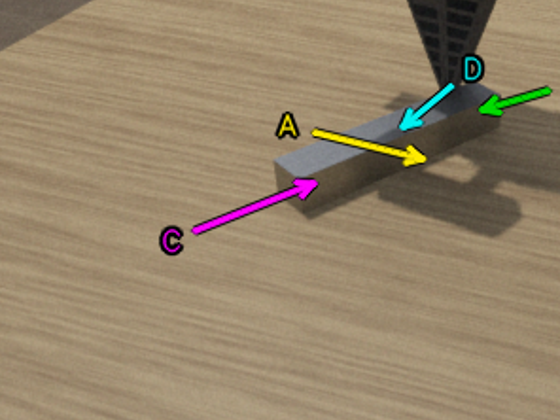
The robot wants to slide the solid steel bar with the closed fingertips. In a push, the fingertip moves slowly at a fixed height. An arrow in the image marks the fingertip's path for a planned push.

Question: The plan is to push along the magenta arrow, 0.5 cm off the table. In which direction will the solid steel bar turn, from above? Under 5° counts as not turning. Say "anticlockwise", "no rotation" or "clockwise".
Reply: no rotation
